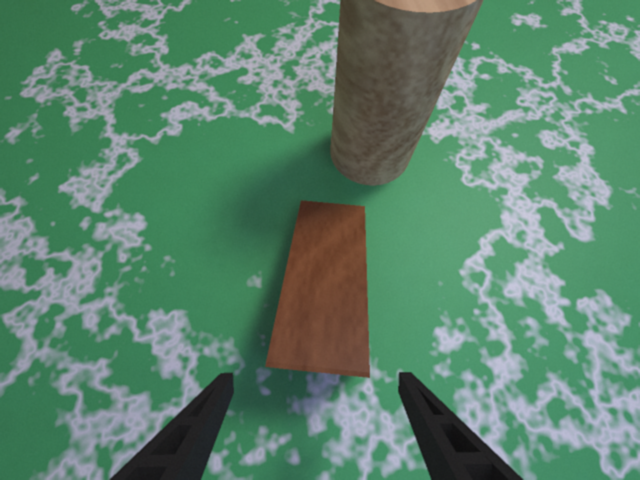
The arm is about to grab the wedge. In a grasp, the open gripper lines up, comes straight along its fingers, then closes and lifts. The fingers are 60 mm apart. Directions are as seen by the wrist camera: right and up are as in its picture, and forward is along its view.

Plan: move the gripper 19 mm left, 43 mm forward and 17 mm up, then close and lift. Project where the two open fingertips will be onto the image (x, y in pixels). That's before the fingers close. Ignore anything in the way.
[219, 309] and [339, 309]

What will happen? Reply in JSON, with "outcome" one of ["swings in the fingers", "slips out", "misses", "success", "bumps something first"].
{"outcome": "bumps something first"}
